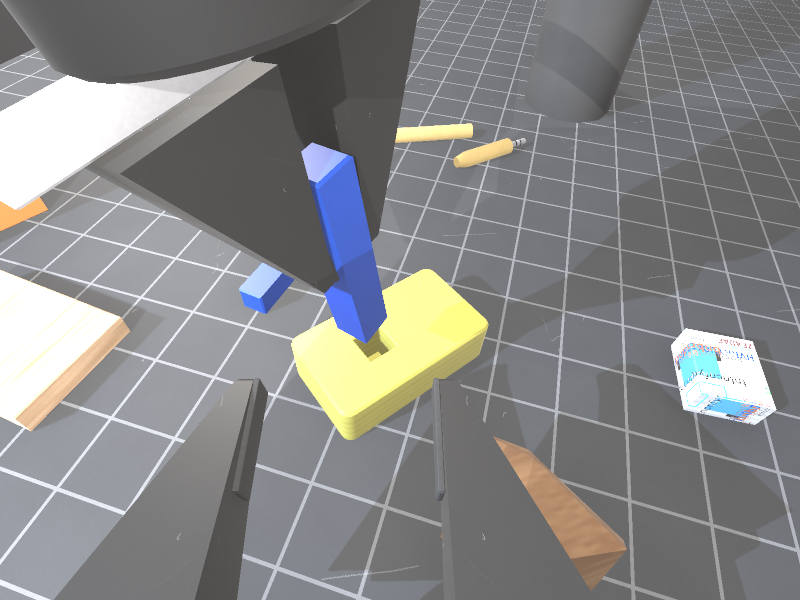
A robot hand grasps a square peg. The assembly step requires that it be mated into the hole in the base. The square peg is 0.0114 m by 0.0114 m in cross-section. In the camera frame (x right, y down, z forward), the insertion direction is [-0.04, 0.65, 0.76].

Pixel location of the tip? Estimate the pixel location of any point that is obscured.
(362, 323)

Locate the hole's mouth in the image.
(374, 342)

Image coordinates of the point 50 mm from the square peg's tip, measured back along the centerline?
(327, 203)

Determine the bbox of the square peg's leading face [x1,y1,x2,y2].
[341, 306, 384, 342]

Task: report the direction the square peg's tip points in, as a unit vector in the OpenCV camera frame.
[0.10, 0.59, 0.80]

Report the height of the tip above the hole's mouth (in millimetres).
24 mm

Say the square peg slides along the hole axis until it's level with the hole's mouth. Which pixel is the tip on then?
(364, 364)

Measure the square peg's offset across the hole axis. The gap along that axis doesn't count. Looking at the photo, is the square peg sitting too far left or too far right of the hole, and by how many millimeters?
Too far left, 4 mm

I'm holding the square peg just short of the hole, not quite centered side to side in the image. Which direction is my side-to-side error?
Leftward.

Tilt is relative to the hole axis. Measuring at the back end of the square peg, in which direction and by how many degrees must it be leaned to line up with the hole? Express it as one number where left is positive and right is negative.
-8°

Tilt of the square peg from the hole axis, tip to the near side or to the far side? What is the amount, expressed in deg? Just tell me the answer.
Far side, 4°

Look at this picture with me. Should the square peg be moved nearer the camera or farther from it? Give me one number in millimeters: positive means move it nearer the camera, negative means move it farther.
-9 mm

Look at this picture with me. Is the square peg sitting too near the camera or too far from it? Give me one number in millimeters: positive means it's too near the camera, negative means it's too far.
+9 mm

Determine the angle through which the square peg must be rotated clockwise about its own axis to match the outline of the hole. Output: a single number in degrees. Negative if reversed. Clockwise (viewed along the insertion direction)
19

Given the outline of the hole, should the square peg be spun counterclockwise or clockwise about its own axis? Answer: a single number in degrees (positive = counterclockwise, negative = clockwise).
-19

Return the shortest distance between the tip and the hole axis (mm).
10 mm
